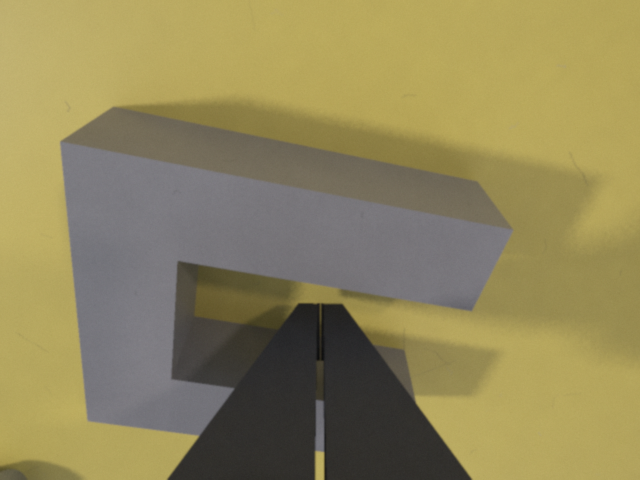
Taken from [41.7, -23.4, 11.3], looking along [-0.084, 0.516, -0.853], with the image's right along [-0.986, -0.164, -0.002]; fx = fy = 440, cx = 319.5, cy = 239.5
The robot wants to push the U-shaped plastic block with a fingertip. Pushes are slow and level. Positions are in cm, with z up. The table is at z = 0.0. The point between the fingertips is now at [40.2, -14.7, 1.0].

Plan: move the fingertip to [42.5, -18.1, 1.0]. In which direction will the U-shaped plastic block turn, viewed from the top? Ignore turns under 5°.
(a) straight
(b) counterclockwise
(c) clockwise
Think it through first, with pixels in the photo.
The push goes from [320, 308] to [257, 198].
In the photo, it goes mostly up.
The center of mass is at [250, 303]. Projected to the push's height, it's at [252, 295].
The push's line passes right of the center of mass.
Pushing up, right of the center of mass, turns it counterclockwise.
Answer: b

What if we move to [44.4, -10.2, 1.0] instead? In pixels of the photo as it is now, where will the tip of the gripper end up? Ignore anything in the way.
[182, 390]
